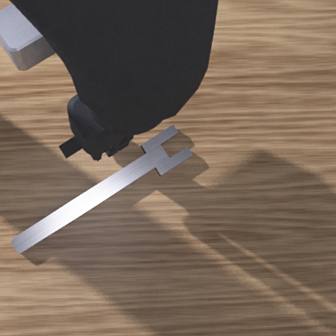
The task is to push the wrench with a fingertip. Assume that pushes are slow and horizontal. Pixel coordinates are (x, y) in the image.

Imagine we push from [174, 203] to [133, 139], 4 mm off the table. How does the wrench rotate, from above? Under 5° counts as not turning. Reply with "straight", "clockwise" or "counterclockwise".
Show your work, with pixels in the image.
In the image, it goes mostly up.
The center of mass is at [106, 188].
The push's line passes right of the center of mass.
Pushing up, right of the center of mass, turns it counterclockwise.
Answer: counterclockwise
